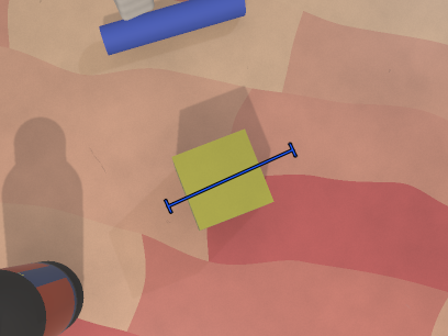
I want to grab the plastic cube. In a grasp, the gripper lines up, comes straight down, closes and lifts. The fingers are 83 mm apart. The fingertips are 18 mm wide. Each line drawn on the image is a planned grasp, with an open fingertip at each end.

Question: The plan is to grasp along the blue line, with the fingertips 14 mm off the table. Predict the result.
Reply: It's held firmly, and lifts cleanly.
